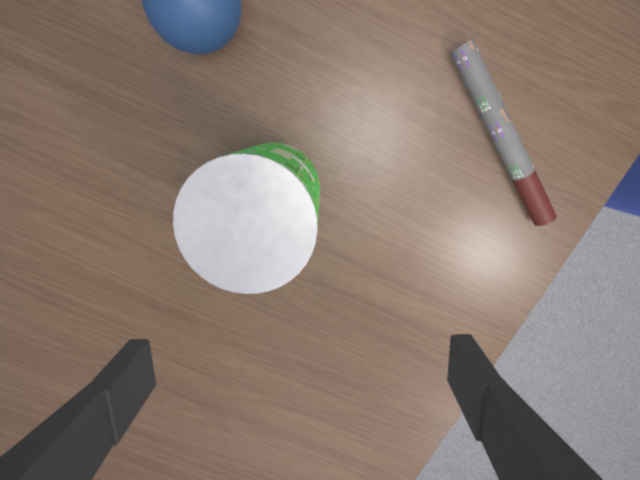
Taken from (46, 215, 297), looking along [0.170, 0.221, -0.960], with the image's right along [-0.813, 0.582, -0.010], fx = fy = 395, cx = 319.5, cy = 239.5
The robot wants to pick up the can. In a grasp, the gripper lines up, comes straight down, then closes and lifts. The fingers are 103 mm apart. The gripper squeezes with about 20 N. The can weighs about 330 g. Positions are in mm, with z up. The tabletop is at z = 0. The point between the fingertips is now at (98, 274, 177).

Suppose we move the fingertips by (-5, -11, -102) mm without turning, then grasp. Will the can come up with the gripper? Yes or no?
No

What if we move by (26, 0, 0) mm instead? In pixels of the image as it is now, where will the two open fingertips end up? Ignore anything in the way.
(100, 398) and (385, 394)

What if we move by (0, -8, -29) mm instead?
(169, 309) and (417, 305)

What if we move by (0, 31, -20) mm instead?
(222, 387) and (471, 384)

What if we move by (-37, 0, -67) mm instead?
(264, 247) and (472, 243)
